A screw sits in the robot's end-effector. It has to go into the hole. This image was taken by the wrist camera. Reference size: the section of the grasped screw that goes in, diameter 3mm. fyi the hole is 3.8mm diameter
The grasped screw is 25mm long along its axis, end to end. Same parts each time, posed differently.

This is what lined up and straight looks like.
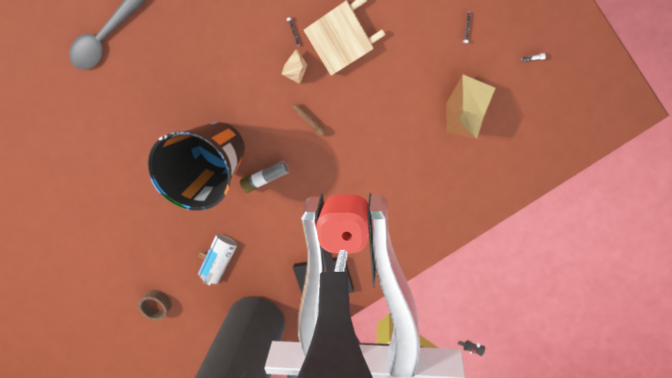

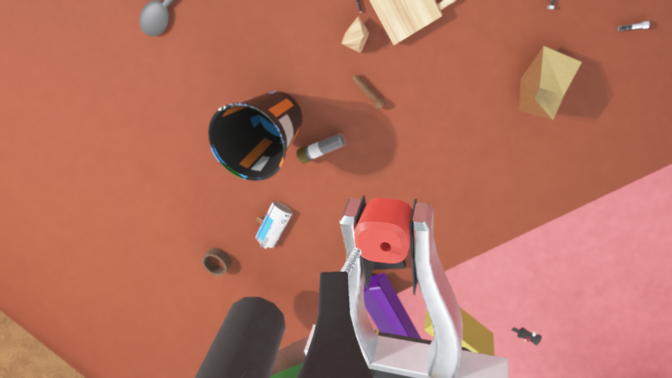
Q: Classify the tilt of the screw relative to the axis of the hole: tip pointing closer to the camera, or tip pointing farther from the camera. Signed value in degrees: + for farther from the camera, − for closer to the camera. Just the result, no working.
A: 1
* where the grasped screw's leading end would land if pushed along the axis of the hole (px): (361, 240)
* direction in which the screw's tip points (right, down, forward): [0.37, -0.45, 0.82]

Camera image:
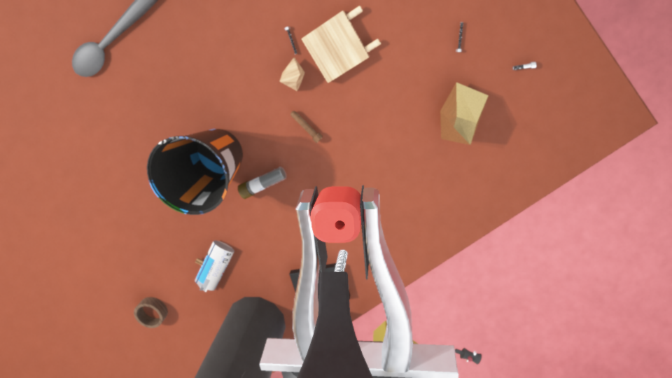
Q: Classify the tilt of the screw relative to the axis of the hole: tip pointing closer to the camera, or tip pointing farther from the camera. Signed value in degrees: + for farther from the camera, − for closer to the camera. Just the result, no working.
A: -2
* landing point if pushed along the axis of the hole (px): (348, 230)
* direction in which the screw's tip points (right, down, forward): [0.14, -0.41, 0.90]

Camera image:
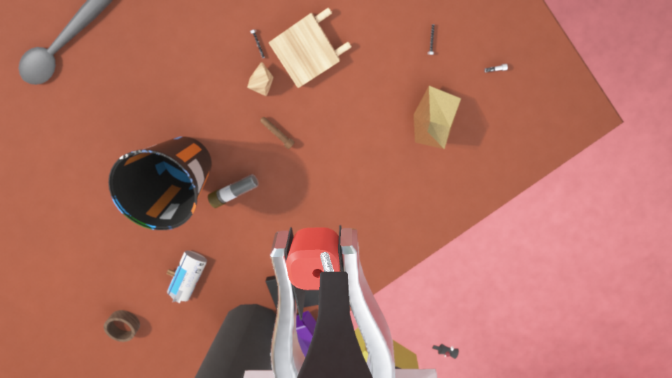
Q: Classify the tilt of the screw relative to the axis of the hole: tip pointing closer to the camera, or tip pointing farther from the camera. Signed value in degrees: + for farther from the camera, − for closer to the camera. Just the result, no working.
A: 4
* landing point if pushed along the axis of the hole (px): (325, 251)
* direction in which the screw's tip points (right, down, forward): [-0.17, -0.37, 0.91]
